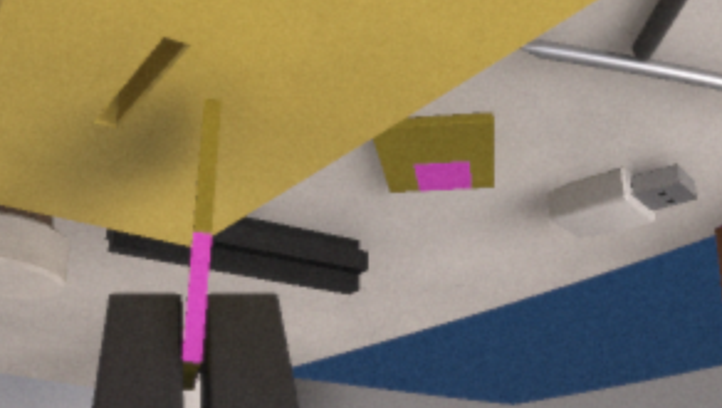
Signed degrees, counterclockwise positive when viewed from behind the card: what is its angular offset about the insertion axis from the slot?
+23.2
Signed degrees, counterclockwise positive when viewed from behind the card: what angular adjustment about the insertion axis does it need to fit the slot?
-23.2
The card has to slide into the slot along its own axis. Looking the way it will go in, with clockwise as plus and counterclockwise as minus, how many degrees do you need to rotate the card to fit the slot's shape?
+23.2°
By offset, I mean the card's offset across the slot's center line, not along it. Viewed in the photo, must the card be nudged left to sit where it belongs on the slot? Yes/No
Yes
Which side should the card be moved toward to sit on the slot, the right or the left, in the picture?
left
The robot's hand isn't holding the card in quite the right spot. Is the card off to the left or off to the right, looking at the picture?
It's off to the right.
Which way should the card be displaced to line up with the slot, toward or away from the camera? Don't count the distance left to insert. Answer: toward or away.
toward
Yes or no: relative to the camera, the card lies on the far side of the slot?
Yes
